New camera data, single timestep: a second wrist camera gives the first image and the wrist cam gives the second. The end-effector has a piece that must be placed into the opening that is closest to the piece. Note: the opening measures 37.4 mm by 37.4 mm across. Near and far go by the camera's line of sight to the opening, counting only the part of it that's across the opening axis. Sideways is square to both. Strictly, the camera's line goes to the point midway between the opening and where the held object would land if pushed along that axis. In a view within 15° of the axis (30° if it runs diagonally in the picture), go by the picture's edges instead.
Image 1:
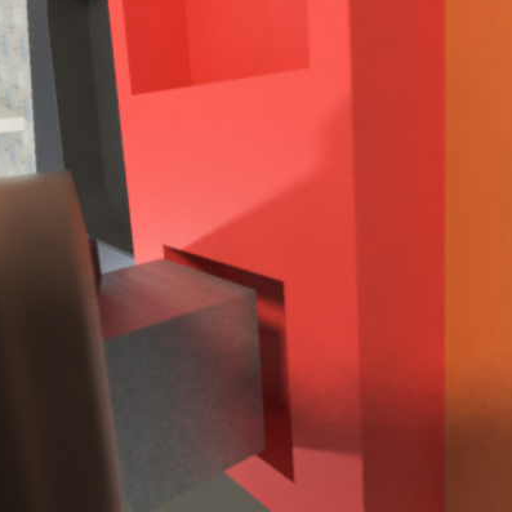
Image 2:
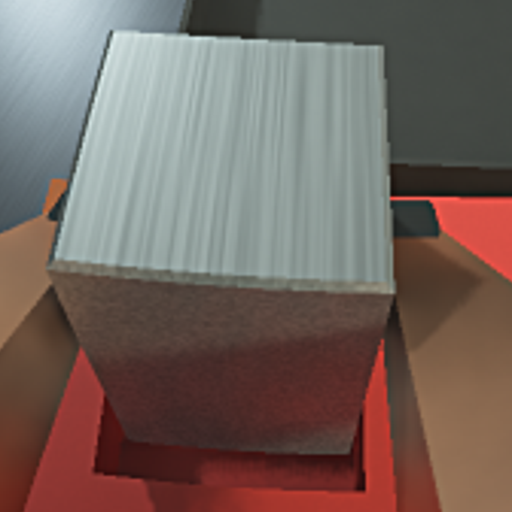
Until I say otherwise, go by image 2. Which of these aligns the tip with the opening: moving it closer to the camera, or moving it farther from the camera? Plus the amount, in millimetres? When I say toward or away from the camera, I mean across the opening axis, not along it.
Closer, 1.2 mm

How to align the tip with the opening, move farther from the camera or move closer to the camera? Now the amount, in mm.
Closer, 1.2 mm

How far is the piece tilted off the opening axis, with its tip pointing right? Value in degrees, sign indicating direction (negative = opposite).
0

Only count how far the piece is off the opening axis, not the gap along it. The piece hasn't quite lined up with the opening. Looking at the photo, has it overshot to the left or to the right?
It has overshot to the right.

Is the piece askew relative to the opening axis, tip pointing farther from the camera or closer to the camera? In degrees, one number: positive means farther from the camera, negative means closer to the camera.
0

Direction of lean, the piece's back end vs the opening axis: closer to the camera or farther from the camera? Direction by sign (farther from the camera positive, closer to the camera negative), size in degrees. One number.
0

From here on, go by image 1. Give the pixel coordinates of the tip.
[211, 343]

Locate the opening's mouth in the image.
[220, 349]

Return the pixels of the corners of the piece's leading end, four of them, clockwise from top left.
[166, 261], [256, 292], [265, 441], [177, 381]

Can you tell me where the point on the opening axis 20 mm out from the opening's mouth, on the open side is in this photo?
[134, 383]

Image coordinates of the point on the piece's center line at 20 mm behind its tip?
[124, 376]

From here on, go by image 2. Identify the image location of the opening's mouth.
[235, 367]

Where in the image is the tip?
[244, 356]

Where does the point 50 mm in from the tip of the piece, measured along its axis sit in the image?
[231, 154]

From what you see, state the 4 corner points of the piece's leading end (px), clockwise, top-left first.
[159, 267], [342, 278], [342, 451], [136, 438]

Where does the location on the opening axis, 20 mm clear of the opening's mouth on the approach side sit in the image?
[229, 308]

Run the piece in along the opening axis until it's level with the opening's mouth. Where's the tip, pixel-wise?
[244, 359]

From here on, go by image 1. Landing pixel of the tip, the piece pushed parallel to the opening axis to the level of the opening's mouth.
[215, 341]

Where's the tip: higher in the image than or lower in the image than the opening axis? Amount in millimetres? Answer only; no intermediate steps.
Higher, 1.8 mm

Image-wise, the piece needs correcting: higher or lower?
Lower

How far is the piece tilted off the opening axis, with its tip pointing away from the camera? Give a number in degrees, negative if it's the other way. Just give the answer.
0
